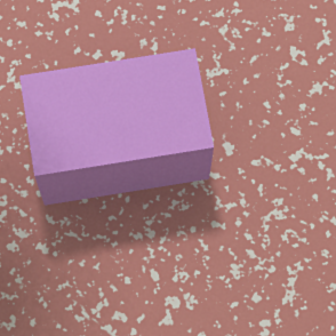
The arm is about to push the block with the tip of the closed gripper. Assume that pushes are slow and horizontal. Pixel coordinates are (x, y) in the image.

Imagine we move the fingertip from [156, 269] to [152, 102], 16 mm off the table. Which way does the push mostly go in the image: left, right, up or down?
up

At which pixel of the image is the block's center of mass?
[117, 129]

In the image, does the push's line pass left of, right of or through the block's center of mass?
Right of it

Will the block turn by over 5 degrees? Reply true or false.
true
